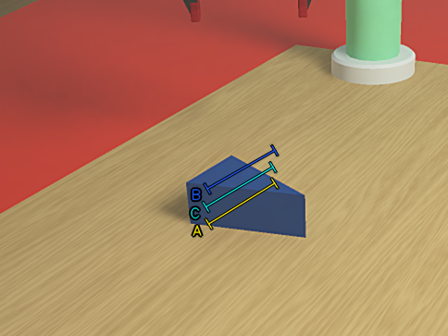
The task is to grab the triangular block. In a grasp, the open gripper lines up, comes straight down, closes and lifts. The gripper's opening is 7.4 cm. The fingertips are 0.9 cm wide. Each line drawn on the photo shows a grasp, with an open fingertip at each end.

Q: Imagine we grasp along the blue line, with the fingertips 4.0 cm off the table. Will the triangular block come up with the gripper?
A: No
